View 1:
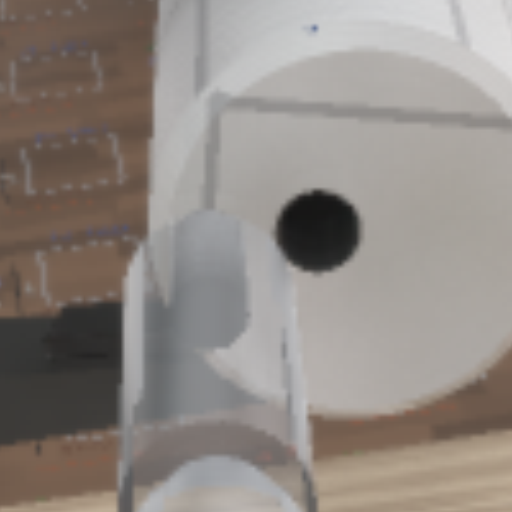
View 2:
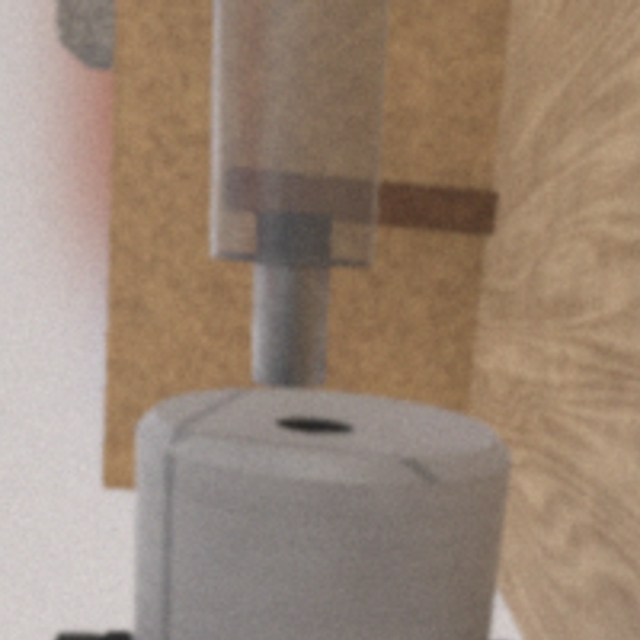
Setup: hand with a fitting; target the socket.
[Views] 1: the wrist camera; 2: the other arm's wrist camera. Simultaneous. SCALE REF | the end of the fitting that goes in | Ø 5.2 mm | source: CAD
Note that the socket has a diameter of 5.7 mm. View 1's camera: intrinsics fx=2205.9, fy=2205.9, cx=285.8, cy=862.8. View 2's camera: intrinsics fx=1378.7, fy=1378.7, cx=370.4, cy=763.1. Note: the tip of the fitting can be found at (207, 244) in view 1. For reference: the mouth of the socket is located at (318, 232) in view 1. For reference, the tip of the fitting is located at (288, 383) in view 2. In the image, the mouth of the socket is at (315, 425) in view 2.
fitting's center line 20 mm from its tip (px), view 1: (212, 373)
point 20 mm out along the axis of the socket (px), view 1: (330, 363)
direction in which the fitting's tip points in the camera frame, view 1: [-0.04, -0.62, 0.78]
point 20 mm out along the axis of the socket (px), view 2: (333, 144)
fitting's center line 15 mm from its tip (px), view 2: (296, 153)
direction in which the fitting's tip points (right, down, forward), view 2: [-0.06, 0.92, 0.40]
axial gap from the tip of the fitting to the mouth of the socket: 4.3 mm
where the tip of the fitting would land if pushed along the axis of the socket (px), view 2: (285, 443)
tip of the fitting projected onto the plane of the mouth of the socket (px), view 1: (207, 218)
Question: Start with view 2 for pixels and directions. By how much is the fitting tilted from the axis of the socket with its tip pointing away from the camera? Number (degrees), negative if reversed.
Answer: -1
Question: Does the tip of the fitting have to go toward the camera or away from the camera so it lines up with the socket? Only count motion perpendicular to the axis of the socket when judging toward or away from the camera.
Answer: away
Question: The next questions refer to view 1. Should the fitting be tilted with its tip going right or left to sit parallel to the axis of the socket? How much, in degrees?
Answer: 1 deg right
